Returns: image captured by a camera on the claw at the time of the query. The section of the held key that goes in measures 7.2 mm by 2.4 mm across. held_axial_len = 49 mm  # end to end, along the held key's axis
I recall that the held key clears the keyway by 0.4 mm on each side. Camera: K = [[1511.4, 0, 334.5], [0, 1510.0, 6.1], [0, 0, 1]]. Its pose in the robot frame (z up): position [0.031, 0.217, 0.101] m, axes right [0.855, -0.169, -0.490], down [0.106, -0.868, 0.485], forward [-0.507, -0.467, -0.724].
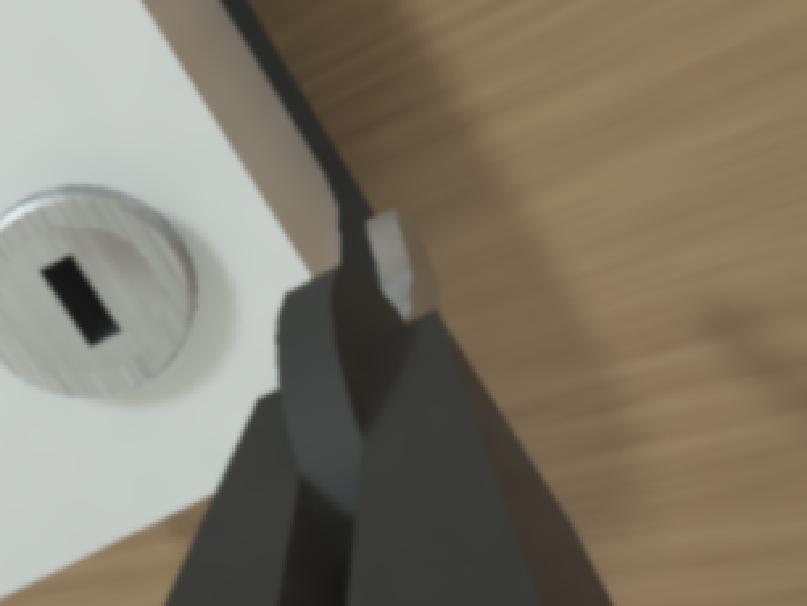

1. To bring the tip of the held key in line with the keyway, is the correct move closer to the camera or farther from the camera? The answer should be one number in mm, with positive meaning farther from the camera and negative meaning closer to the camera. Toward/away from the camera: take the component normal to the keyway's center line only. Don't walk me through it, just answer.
11.6
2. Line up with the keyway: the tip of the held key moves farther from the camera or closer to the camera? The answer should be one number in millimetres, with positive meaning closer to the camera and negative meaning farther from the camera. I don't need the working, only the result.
-11.6
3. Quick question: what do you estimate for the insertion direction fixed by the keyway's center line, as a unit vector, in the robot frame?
[-0.51, -0.22, -0.83]
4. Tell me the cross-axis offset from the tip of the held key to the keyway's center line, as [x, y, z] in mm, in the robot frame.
[-22.3, -3.0, 14.5]
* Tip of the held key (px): x=400, y=235
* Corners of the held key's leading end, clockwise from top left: x=380, y=230, x=407, y=216, x=421, y=239, x=394, y=253
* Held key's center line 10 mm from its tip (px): x=405, y=294
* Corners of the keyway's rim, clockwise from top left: x=38, y=270, x=71, y=252, x=123, y=330, x=90, y=347
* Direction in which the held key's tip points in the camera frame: [0.01, -0.27, 0.96]
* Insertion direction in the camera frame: [0.01, -0.27, 0.96]
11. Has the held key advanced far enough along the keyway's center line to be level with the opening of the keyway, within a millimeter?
No
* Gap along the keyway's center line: 3.9 mm
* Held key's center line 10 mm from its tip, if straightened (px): x=405, y=294
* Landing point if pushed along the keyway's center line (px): x=399, y=214
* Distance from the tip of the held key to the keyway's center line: 26.8 mm
